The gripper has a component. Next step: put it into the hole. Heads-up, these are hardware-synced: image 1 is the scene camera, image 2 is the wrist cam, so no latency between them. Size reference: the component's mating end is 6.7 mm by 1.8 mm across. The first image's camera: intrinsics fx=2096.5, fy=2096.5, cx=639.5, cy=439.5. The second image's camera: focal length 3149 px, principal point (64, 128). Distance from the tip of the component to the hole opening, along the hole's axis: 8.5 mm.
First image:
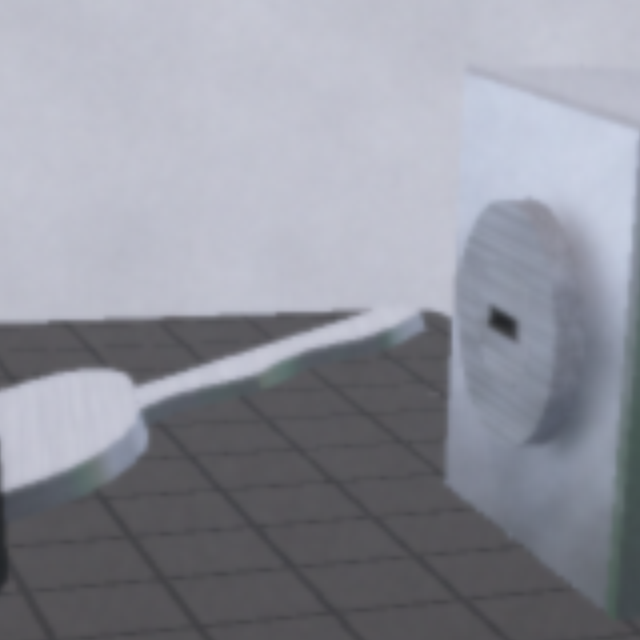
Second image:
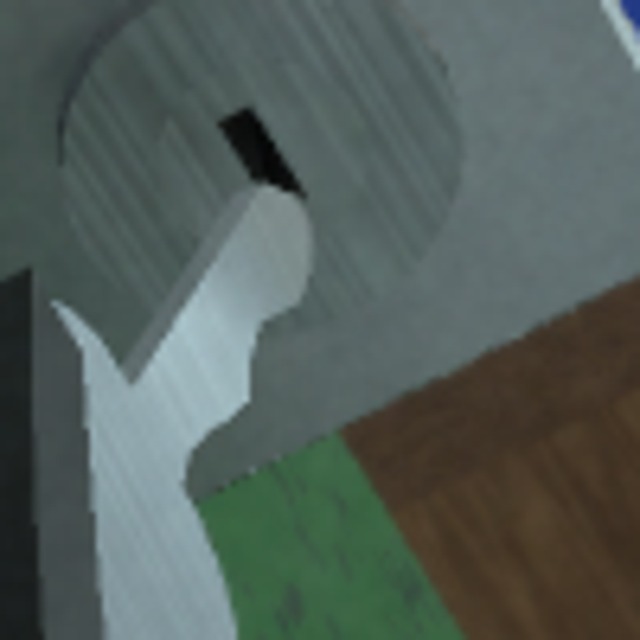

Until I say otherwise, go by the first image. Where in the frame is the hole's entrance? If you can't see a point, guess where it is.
(503, 323)
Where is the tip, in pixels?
(420, 317)
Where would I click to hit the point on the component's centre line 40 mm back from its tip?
(5, 452)
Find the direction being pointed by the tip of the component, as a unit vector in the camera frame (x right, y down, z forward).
[0.93, -0.32, 0.17]
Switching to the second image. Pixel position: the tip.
(289, 215)
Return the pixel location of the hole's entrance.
(262, 159)
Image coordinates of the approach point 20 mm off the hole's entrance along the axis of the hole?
(301, 325)
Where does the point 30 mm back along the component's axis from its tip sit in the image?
(124, 487)
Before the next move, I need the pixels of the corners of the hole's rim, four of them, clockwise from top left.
(216, 122), (250, 103), (307, 197), (274, 214)
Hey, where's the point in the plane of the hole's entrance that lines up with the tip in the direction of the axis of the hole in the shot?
(273, 149)
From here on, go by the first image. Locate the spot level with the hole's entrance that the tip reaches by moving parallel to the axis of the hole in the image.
(503, 314)
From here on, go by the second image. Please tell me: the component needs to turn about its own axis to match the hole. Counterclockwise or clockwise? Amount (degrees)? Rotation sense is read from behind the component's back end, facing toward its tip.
counterclockwise, 2°
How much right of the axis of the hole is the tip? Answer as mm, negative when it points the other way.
0.8
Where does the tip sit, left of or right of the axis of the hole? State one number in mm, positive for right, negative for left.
0.8
